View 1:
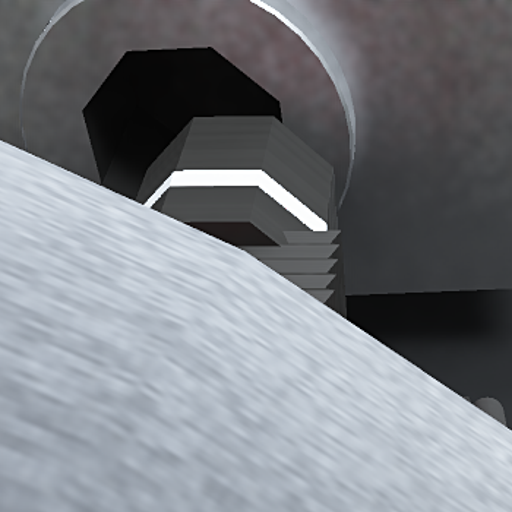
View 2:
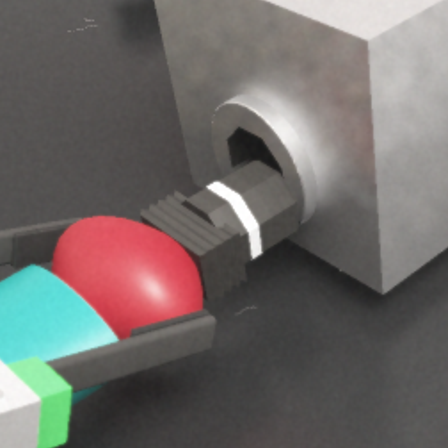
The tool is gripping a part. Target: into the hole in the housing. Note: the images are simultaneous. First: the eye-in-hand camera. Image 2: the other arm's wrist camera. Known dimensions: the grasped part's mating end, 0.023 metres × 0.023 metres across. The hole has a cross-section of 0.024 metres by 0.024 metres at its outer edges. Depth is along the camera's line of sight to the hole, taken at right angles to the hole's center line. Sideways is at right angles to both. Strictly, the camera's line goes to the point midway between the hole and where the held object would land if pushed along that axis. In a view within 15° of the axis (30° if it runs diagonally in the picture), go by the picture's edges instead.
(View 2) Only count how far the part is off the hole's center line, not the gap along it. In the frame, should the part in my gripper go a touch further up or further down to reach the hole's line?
up
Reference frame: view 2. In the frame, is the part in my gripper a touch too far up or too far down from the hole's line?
down
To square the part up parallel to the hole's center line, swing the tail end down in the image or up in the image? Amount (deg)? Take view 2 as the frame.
0°
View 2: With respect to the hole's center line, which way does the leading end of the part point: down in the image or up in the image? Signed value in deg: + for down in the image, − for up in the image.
0
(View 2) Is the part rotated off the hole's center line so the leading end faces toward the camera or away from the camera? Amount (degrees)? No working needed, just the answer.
0°
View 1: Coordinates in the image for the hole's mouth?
[188, 144]
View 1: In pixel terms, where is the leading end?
[246, 197]
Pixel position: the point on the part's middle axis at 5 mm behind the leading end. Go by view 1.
[241, 217]
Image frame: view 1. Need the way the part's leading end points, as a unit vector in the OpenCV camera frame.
[0.00, -0.66, 0.75]
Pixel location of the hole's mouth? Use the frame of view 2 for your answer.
[256, 168]
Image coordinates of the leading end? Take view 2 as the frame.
[272, 198]
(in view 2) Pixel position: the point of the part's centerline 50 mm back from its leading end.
[131, 283]
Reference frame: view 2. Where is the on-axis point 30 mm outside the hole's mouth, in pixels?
[173, 217]
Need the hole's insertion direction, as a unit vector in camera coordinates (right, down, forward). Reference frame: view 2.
[0.71, -0.52, 0.48]
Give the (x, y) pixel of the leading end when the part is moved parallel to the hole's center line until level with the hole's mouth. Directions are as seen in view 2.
[273, 197]
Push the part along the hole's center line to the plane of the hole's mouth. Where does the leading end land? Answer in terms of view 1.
[246, 196]
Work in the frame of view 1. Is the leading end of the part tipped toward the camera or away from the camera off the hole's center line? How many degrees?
Away, 1°
